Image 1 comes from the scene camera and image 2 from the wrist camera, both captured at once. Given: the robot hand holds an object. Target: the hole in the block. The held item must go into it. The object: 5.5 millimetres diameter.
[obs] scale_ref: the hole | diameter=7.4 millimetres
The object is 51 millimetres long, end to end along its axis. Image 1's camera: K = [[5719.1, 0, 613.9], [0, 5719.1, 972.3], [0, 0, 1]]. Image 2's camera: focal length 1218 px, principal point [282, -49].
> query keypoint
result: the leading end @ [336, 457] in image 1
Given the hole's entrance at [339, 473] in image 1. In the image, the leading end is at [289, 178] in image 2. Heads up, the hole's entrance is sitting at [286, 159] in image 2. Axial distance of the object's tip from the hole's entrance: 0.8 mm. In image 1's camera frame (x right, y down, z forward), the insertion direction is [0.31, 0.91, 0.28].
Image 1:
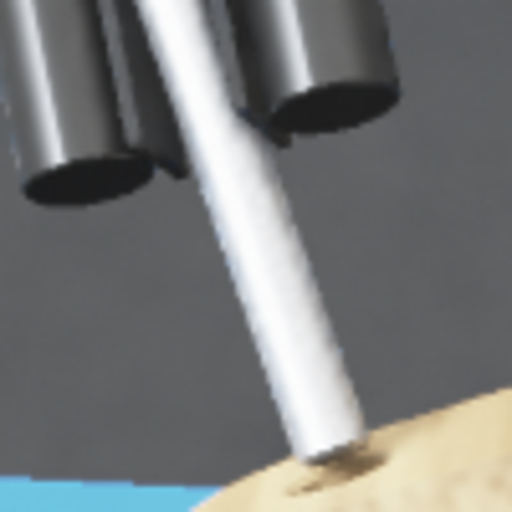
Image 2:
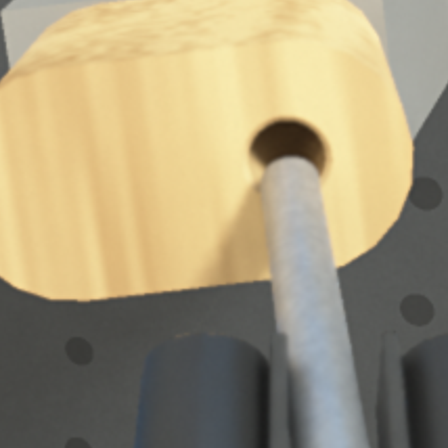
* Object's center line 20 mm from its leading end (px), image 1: [244, 196]
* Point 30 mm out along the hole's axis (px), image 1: [201, 74]
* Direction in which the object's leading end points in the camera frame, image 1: [0.33, 0.94, -0.03]
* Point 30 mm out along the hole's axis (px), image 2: [288, 300]
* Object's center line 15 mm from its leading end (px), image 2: [305, 289]
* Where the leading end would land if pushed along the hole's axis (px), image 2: [289, 175]
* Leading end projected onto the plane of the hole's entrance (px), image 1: [340, 468]
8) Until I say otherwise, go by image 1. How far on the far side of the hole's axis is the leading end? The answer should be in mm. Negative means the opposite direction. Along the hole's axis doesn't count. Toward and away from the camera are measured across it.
1.6
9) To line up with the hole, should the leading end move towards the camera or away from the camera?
Towards
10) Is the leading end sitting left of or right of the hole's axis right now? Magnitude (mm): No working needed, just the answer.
0.2 mm right
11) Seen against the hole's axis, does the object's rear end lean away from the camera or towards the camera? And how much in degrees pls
18.0 degrees away
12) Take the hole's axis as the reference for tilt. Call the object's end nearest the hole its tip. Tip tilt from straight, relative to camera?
18.0° toward the camera.
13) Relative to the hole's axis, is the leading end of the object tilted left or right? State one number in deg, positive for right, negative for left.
0.4
